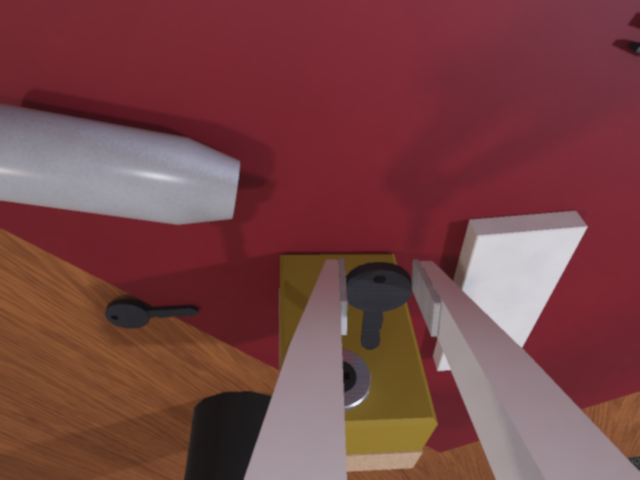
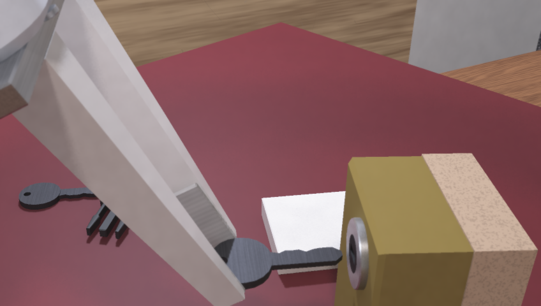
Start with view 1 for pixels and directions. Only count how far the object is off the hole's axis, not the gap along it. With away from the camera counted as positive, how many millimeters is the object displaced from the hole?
15.3 mm
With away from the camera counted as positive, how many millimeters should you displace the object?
-15.3 mm
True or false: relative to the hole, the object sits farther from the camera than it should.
True
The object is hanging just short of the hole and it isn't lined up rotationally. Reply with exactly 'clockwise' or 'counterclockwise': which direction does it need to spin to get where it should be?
counterclockwise
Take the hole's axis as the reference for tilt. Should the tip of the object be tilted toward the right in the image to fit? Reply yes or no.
no
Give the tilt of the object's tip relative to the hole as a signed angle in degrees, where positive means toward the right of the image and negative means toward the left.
+4.1°
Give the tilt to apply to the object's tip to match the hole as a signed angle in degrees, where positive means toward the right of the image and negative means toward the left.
-4.1°
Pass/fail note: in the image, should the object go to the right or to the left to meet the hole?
To the left
